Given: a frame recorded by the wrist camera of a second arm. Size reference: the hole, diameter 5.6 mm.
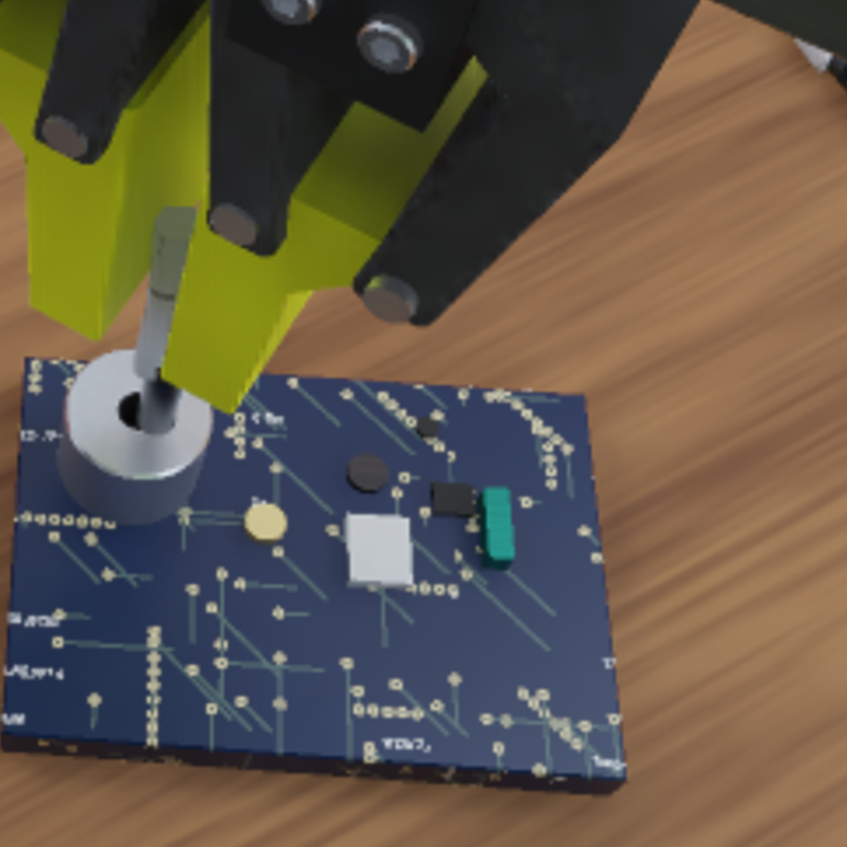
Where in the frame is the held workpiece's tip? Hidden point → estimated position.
[156, 419]
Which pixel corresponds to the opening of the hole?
[138, 411]
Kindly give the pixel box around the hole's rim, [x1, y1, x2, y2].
[117, 392, 160, 430]
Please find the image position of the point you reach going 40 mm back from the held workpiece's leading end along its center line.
[190, 241]
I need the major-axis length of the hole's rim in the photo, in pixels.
43 px
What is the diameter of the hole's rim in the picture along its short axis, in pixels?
37 px
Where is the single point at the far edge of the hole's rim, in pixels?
[142, 392]
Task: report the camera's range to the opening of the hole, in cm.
23.1 cm
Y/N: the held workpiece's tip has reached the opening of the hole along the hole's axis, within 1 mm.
no
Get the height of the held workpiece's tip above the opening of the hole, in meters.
0.0042 m
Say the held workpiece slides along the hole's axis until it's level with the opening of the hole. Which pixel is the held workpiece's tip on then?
[152, 435]
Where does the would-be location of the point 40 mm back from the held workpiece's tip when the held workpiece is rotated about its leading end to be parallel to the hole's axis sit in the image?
[196, 244]
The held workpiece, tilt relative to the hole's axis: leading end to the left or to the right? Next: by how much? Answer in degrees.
right, 1.0°
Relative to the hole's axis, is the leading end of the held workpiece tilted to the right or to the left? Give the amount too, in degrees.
right, 1.0°
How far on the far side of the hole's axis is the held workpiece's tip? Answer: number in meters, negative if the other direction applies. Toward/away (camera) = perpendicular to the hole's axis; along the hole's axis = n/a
-0.0031
